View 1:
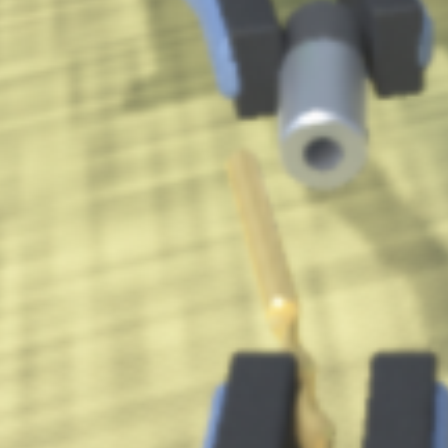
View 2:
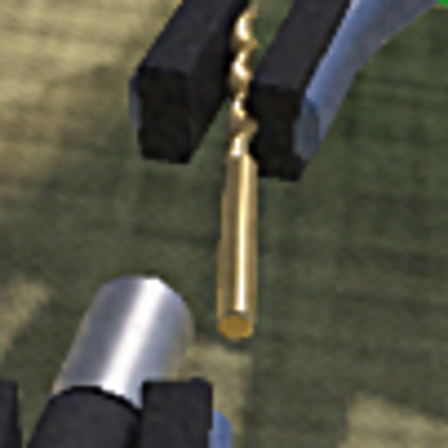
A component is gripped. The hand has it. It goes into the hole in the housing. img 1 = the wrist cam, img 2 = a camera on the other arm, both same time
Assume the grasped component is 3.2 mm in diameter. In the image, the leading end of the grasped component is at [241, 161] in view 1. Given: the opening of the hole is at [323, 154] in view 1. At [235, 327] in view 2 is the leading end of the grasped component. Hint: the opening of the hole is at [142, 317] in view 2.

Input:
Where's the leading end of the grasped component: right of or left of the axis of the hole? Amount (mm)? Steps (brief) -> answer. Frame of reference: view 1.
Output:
Leading end at [241, 161], hole at [323, 154]
Gap along the axis ≈ 0.4 mm
Pushed straight in, it lands at [241, 159]
Its miss has a component of 80.9 px left
Scale that way ≈ 10.21 px/mm
Offset = 80.9 / 10.21 = 7.9 mm
=> left, 7.9 mm
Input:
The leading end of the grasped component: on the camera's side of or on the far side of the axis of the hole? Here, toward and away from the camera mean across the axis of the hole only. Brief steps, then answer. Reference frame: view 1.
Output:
View 1: leading end at [241, 161], hole at [323, 154]
View 2: leading end at [235, 327], hole at [142, 317]
Let g be the gap along the axis, d the offset away from view 1's camera, and s the offset to the right in view 1
s ≈ -7.9 mm
In view 1 it looks 0.7 mm out along the axis: 0.56 g + 0.83 d + 0.03 s = 0.7
In view 2 it looks 2.1 mm out along the axis: 0.65 g - 0.69 d - 0.32 s = 2.1
Solving: g = 0.3 mm, d = 0.9 mm
=> far side
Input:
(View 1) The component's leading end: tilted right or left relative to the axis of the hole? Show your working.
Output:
Leading end at [241, 161]
30 mm back along its center line: [295, 355]
If it were straight, that would be at [227, 361]
The difference has a component of 67.7 px right
At about 11.89 px/mm, that's 67.7 / 11.89 = 5.7 mm
Its back end leans asin(5.7 / 30) = 11° that way, so its leading end points left
=> left
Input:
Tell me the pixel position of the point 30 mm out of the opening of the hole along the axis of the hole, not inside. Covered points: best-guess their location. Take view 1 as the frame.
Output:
[322, 351]
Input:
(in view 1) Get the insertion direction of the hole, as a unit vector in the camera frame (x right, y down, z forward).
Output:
[-0.08, -0.49, 0.87]
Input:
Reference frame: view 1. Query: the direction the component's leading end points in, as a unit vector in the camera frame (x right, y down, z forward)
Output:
[-0.27, -0.47, 0.84]
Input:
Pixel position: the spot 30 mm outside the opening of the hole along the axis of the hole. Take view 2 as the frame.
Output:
[219, 129]
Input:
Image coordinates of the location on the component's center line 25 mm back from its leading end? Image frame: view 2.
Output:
[240, 164]
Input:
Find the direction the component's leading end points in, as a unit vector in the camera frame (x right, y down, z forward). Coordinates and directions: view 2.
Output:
[0.01, 0.50, -0.87]
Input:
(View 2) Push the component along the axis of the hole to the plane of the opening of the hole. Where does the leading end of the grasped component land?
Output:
[234, 329]
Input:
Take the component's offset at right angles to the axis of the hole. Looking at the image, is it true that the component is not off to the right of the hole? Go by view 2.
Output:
No
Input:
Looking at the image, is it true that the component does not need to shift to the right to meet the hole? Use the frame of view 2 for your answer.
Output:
Yes
